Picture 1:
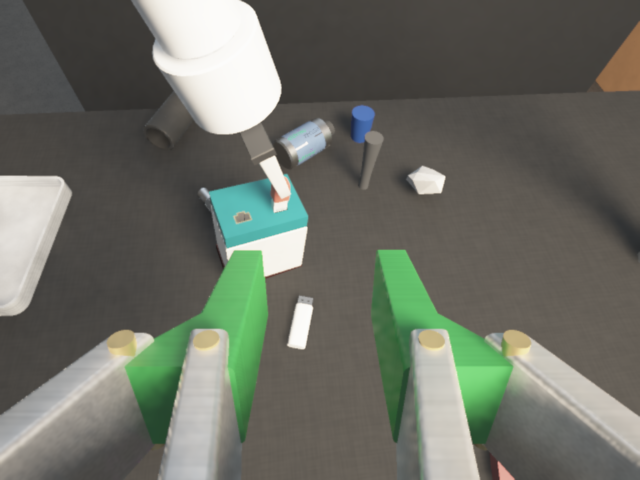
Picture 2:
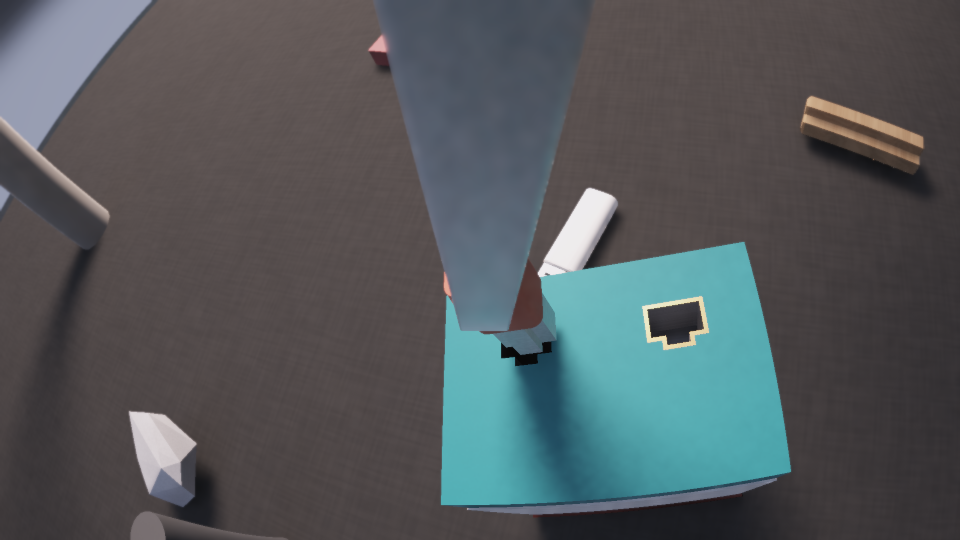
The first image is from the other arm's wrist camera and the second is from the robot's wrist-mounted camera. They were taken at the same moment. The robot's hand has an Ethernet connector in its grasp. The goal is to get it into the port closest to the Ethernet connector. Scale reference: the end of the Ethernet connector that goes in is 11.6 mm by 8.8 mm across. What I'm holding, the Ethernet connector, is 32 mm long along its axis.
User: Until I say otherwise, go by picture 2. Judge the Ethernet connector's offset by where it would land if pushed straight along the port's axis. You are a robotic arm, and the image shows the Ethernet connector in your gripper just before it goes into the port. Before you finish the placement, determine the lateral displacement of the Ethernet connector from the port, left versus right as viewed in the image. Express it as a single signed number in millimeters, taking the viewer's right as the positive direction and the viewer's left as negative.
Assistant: +2 mm
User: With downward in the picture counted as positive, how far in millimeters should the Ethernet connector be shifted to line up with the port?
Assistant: +1 mm
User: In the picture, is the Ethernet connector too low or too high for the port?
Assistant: It's too high in the picture.
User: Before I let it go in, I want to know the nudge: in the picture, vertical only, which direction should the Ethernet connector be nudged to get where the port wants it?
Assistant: Down
